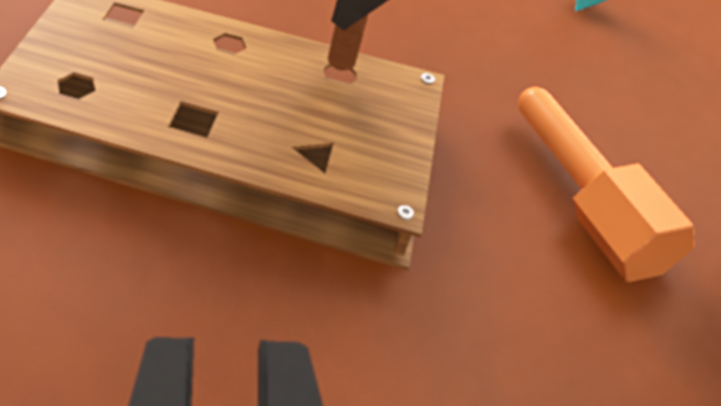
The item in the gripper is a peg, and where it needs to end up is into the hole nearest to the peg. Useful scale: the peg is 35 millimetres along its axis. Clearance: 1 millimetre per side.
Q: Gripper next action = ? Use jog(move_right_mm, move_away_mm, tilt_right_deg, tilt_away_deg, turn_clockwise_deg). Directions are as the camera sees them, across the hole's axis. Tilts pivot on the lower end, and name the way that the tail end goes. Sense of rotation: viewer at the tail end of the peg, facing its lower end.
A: jog(0.7, 3.4, 0, 0, 0)
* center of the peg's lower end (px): (340, 64)
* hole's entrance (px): (340, 73)
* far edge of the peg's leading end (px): (341, 58)
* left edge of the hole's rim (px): (323, 69)
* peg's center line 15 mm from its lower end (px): (349, 29)
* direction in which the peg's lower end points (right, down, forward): [-0.11, 0.80, 0.60]
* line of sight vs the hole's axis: 51°
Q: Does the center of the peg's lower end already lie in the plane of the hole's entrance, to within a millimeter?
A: no
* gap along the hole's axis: 6.5 mm
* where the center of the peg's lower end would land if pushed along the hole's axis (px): (336, 79)
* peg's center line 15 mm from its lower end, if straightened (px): (349, 29)
